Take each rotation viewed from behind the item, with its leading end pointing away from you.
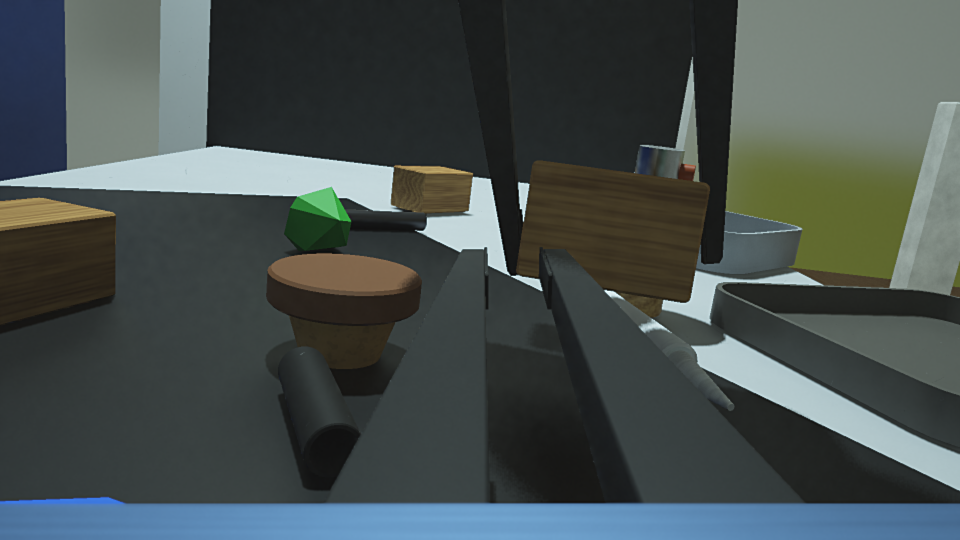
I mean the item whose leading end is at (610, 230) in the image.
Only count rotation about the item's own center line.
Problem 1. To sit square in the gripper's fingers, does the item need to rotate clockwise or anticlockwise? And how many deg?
clockwise, 13 deg

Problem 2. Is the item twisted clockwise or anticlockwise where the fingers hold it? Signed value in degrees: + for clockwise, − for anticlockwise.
-13
